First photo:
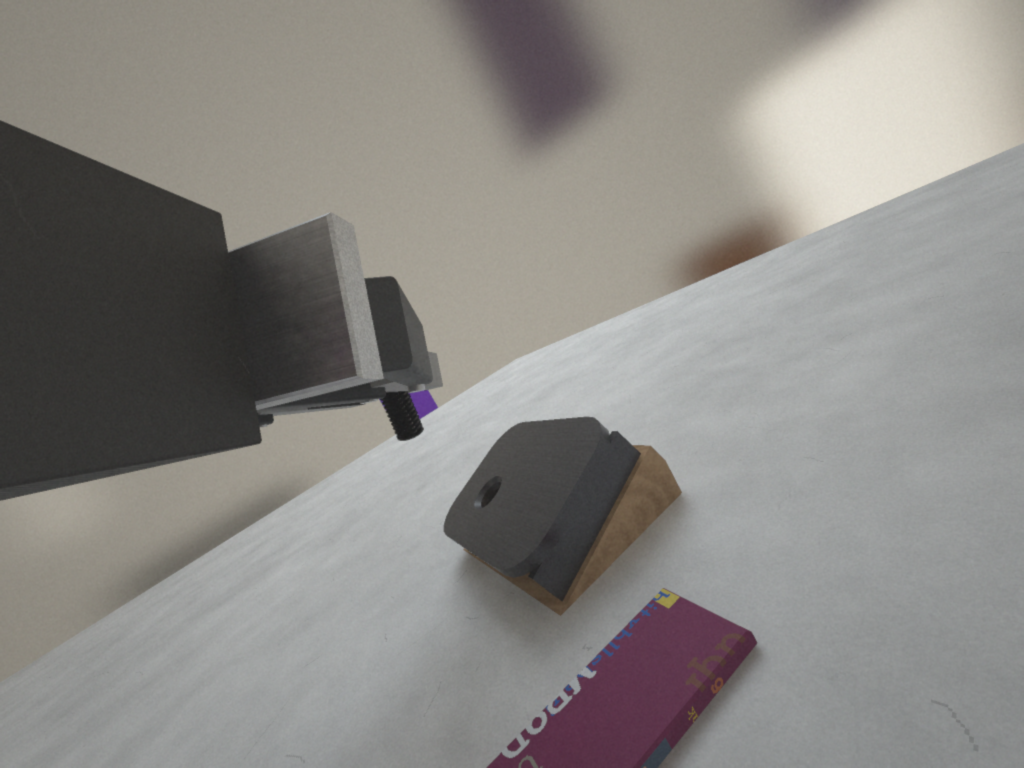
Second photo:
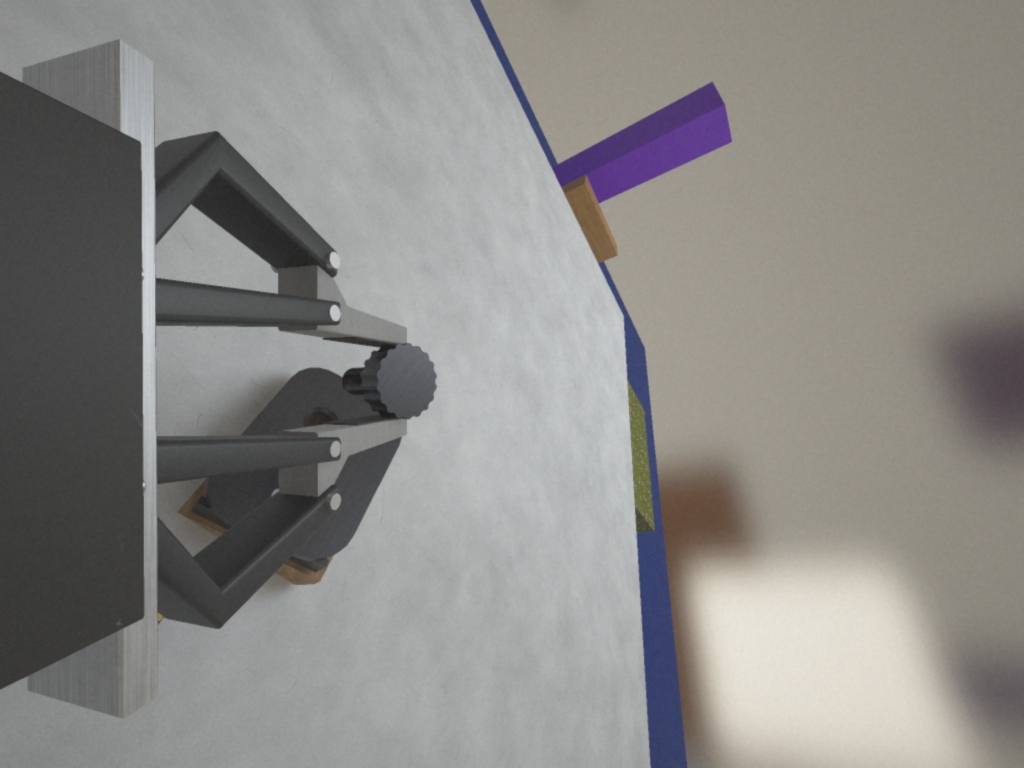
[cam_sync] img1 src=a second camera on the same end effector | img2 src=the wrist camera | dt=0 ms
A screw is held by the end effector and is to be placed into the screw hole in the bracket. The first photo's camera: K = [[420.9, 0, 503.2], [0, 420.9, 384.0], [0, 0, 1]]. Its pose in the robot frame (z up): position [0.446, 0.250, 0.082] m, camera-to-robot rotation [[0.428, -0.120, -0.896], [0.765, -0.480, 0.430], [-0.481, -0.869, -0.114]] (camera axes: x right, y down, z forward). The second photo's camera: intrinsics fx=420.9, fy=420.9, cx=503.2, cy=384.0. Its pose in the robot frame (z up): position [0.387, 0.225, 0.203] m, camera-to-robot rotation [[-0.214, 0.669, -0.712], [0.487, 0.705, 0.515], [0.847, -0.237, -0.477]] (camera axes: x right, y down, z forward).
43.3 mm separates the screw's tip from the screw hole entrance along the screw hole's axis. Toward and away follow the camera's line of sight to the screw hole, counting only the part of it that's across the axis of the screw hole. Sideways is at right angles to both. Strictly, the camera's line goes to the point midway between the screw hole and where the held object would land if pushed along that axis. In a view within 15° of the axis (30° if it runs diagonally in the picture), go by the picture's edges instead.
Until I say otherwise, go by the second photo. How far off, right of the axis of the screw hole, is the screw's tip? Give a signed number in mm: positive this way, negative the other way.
-1.3

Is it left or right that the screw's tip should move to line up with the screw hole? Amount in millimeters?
1.3 mm right

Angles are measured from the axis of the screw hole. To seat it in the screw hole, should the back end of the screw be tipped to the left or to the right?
left

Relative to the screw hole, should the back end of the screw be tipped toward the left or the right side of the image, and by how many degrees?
Toward the left side, 25 degrees

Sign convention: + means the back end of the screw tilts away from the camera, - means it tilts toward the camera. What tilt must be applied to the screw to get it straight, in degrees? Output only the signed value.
+15

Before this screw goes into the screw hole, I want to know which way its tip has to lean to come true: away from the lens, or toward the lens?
Toward the lens
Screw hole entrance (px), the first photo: (488, 492)
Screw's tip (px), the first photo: (410, 434)
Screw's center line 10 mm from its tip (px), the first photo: (402, 413)
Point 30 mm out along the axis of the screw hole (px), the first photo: (436, 451)
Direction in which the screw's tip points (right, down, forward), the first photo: [0.29, 0.90, 0.32]
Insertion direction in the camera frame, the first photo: [0.72, 0.65, 0.26]
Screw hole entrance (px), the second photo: (321, 422)
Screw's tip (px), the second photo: (353, 381)
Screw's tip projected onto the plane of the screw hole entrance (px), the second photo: (318, 422)
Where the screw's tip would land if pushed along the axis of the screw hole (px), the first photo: (487, 495)

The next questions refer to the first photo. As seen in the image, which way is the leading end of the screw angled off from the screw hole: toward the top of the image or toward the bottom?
bottom

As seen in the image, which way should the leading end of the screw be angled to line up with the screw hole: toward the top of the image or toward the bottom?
top
